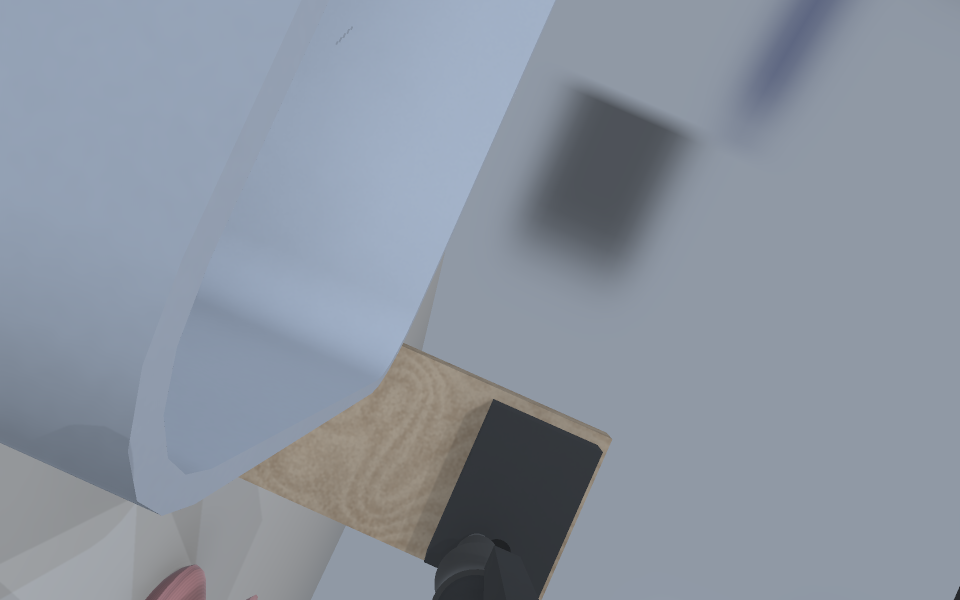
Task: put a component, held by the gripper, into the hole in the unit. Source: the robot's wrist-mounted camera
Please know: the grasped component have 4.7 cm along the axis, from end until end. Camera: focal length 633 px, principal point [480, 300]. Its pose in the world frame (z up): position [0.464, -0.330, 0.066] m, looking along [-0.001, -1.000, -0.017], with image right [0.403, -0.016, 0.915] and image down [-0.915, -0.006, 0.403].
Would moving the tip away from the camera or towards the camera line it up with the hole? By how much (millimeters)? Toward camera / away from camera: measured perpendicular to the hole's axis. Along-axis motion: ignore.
Away, 1.8 mm
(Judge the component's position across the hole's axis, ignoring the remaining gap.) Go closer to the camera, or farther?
Farther.
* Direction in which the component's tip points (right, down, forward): [0.00, 0.00, 1.00]
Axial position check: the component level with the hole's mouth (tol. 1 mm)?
Yes
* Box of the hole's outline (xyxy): [481, 539, 511, 568]
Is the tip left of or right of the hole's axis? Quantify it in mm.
Left, 4.6 mm
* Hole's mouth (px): [496, 553]
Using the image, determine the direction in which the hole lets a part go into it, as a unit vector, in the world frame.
[0.00, -1.00, 0.00]
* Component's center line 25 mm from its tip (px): [475, 597]
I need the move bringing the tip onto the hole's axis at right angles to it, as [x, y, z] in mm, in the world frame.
[0.1, 0.0, 5.0]
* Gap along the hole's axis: 0.7 mm
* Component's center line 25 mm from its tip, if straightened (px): [473, 597]
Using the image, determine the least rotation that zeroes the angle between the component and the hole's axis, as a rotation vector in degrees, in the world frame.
[-1, 0, 0]
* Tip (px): [476, 546]
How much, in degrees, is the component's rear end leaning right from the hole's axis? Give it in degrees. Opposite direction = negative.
0.9
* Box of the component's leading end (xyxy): [462, 532, 490, 560]
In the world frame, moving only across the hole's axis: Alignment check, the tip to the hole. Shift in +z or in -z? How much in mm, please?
+z, 5.0 mm
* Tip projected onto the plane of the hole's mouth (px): [476, 545]
